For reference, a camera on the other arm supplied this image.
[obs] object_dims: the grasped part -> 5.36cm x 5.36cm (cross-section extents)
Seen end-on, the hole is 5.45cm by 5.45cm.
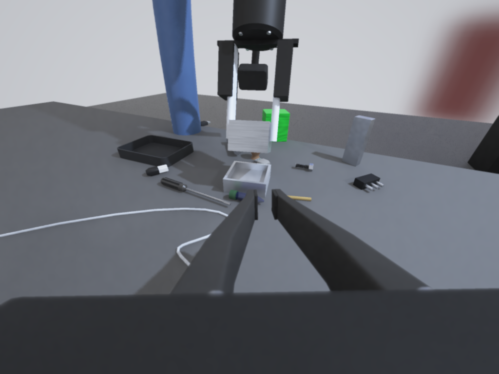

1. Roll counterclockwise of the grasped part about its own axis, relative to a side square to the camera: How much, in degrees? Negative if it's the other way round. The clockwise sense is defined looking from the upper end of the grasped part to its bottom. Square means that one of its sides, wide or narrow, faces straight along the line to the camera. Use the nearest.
-10

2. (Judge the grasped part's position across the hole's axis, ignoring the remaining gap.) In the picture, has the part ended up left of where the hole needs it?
No

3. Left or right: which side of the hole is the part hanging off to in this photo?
right

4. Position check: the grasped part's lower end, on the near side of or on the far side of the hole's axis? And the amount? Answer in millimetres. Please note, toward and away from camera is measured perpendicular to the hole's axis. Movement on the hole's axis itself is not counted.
Hard to tell from this view: somewhere between 6.0 mm to the near side and 8.0 mm to the far side. A closer look or another angle would help.

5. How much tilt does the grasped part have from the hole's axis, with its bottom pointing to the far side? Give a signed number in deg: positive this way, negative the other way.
-20

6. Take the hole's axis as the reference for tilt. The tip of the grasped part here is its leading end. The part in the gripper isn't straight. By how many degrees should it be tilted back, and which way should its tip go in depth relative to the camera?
20°, tip away from the camera
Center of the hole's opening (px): (248, 171)
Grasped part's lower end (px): (250, 151)
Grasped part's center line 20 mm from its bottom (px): (251, 137)
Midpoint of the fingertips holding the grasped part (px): (251, 140)
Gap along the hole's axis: 32.9 mm
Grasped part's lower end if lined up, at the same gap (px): (248, 151)
